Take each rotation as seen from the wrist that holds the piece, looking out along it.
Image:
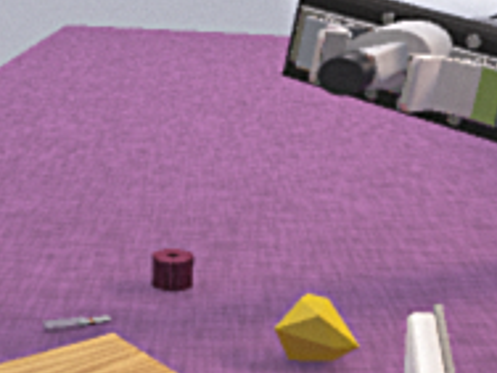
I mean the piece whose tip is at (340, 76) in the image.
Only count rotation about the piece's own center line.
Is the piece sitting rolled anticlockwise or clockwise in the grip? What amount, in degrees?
24° clockwise
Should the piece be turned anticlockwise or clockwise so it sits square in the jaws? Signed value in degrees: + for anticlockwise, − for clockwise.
24
